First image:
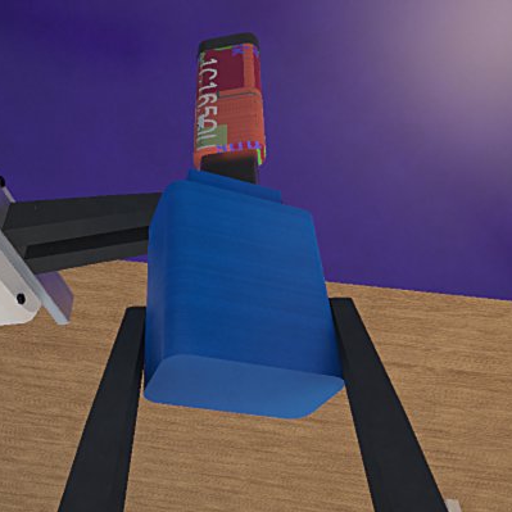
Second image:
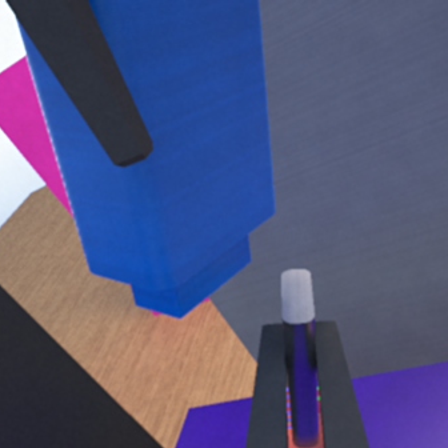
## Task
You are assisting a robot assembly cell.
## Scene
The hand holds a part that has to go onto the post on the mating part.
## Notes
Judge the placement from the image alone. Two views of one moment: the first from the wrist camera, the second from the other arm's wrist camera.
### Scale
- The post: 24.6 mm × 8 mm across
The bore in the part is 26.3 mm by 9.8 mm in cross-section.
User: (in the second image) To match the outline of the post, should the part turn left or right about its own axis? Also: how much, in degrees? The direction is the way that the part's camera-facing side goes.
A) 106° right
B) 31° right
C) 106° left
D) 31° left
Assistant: B
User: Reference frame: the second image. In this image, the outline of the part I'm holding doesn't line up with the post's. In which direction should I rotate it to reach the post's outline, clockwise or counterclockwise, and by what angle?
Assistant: Counterclockwise, 31°.
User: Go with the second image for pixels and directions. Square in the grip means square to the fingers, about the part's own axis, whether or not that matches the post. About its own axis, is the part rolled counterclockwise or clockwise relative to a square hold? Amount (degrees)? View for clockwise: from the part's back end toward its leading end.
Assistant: 24° clockwise
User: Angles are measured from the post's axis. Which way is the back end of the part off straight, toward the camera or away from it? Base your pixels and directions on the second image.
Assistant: Away from the camera, by 3°.
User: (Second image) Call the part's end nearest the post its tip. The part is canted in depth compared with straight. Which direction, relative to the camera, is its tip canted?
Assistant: Toward the camera
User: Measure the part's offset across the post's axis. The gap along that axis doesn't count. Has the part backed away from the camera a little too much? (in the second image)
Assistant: Yes
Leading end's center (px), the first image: [228, 196]
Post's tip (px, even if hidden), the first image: [230, 240]
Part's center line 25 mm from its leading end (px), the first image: [232, 253]
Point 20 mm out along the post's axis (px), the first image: [230, 283]
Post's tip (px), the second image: [297, 294]
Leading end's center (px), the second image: [196, 282]
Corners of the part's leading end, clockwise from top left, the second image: [133, 305], [208, 251], [252, 260], [180, 320]
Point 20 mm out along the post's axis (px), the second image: [292, 225]
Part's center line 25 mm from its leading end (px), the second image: [180, 192]
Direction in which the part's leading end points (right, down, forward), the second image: [0.10, 0.82, 0.56]
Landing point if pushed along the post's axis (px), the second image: [198, 293]
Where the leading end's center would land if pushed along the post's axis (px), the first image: [227, 188]
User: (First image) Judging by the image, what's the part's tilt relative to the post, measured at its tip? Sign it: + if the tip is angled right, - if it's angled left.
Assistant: -3°
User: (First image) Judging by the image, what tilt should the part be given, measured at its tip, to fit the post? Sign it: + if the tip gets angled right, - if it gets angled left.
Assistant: 3°
